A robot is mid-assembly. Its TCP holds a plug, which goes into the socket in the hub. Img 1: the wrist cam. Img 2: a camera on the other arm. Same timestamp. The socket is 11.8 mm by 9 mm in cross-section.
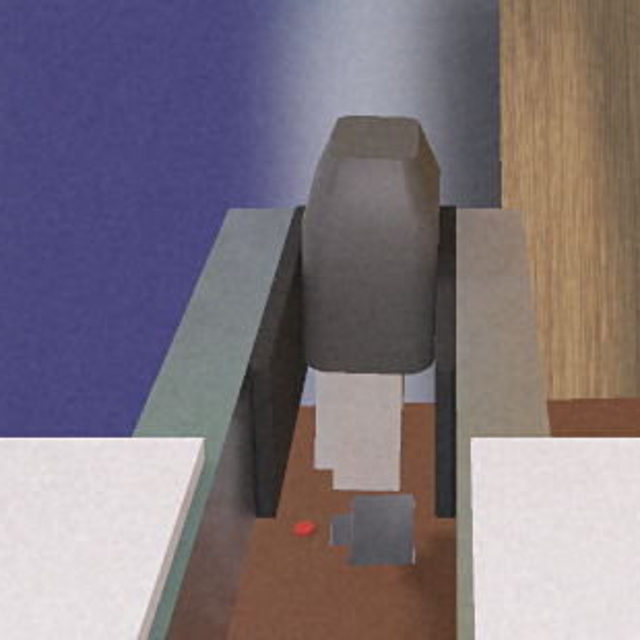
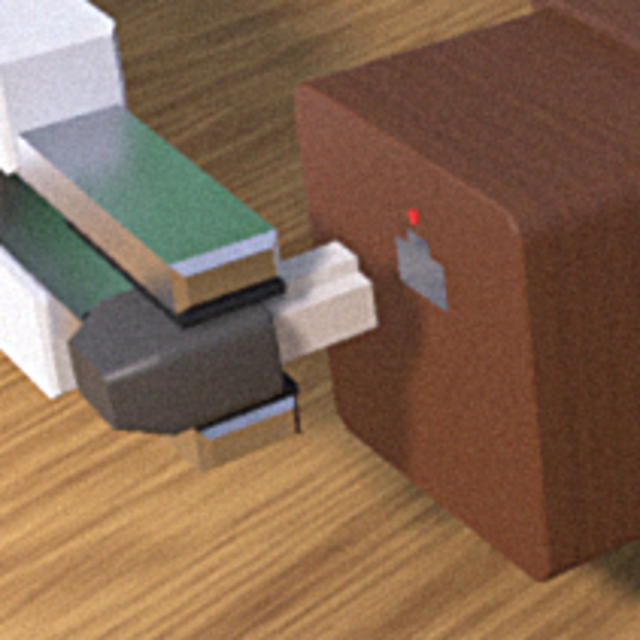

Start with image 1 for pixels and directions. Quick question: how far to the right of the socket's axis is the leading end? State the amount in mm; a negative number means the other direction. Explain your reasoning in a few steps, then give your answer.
Leading end at (369, 457), socket at (382, 528)
Gap along the axis ≈ 9.5 mm
Pushed straight in, it lands at (371, 535)
Its miss has a component of 11.3 px to the left
Scale that way ≈ 9.31 px/mm
Offset = 11.3 / 9.31 = 1.2 mm
=> -1.2
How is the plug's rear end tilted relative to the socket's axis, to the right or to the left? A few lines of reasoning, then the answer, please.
Leading end at (369, 457)
30 mm back along its center line: (374, 194)
If it were straight, that would be at (364, 192)
The difference has a component of 10.0 px to the right
At about 10.1 px/mm, that's 10.0 / 10.1 = 1.0 mm
Its rear end leans asin(1.0 / 30) = 2° that way, so its leading end points to the left
=> Right
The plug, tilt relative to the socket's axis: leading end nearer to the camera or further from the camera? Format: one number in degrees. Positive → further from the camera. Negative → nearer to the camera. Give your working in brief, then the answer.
If it were straight, the plug would be seen about 56° from end-on
It's seen about 55° from end-on
Its rear end leans 56 - 55 = 1° nearer to the camera, so its leading end points further from the camera
=> 1
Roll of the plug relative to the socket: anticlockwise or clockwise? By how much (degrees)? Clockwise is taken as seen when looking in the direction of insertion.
3° clockwise
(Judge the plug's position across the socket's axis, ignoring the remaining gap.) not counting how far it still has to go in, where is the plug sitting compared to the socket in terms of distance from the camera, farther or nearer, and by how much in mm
nearer, 1.1 mm
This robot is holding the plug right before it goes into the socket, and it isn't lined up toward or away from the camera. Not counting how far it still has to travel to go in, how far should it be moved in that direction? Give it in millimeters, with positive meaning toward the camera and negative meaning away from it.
-1.1 mm
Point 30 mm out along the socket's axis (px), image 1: (378, 274)
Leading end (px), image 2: (352, 285)
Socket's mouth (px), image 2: (421, 273)
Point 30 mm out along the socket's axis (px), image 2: (214, 348)
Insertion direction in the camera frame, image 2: [0.78, -0.34, 0.53]
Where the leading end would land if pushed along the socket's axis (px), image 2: (415, 262)
